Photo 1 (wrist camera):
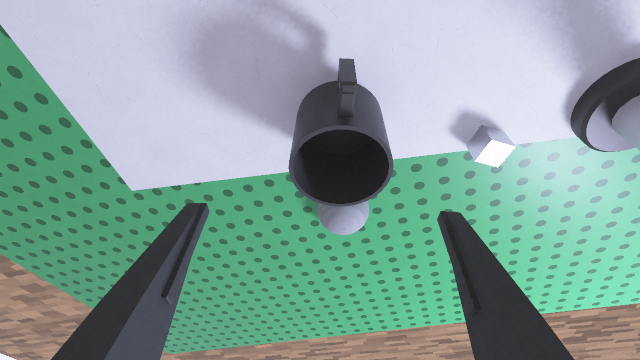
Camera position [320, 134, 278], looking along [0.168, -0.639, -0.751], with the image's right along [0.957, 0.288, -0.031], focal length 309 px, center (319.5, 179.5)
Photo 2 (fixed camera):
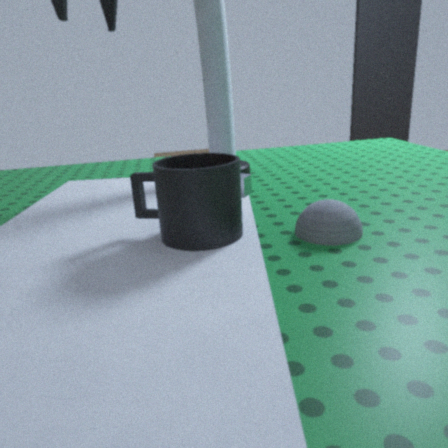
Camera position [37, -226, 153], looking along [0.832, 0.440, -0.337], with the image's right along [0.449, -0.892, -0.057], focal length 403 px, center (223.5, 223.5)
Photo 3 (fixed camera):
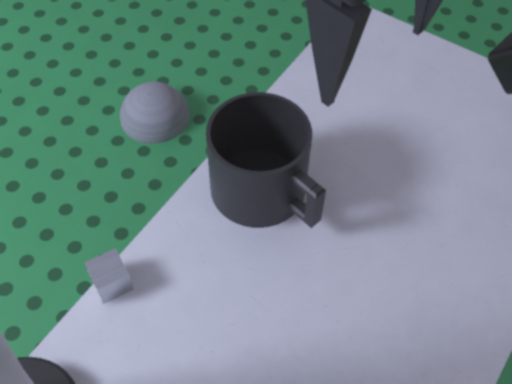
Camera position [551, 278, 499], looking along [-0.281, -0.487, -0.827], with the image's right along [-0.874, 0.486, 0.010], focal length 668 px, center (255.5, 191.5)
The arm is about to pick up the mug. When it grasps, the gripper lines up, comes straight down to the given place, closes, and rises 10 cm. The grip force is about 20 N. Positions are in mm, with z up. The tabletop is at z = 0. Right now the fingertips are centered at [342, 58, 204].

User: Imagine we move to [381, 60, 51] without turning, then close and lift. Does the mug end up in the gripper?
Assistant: No

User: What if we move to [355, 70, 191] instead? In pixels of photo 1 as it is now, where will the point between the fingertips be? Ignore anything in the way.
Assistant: [368, 170]

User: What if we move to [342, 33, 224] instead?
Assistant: [300, 299]

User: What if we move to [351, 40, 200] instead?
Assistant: [332, 235]
